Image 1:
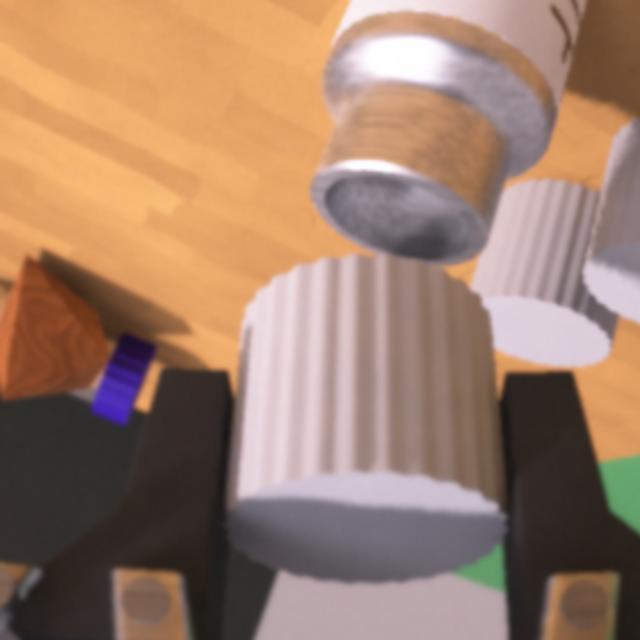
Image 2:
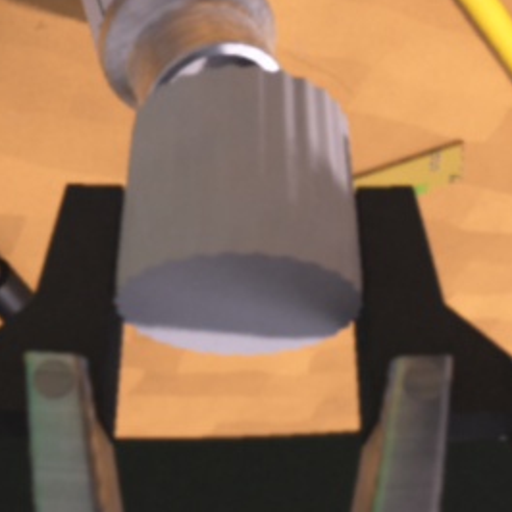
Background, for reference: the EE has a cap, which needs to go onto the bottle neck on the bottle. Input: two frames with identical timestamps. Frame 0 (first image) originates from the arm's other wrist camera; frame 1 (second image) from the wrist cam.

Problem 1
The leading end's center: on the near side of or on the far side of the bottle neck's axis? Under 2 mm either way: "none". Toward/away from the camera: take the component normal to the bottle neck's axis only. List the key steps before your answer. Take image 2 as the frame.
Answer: Image 2: leading end at (240, 136), bottle neck at (217, 104)
Image 1: leading end at (367, 334), bottle neck at (396, 220)
Let g be the gap along the axis, d the offset away from image 2's camera, and s the offset to the right in image 2
s ≈ 0.9 mm
In image 2 it looks 5.3 mm out along the axis: 0.64 g + 0.77 d = 5.3
In image 1 it looks 14.0 mm out along the axis: 0.88 g - 0.42 d + 0.21 s = 14.0
Solving: g = 13.6 mm, d = -4.4 mm
Answer: Near side
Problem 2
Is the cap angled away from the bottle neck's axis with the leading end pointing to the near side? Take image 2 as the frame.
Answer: Yes
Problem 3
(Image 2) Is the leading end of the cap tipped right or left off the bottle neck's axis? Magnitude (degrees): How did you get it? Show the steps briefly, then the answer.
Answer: Leading end at (240, 136)
20 mm back along its center line: (239, 266)
If it were straight, that would be at (289, 238)
The difference has a component of 57.7 px left
At about 8.2 px/mm, that's 57.7 / 8.2 = 7.0 mm
Its tail end leans asin(7.0 / 20) = 20° that way, so its leading end points right
Answer: 20 degrees right
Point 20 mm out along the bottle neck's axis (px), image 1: (345, 368)
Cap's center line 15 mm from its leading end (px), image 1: (366, 444)
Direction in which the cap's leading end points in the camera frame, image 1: [0.02, -0.77, 0.64]
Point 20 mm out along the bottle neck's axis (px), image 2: (257, 190)
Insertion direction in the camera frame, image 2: [-0.28, -0.58, 0.77]
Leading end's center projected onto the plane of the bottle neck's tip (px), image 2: (213, 82)
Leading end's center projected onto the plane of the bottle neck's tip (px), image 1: (400, 238)
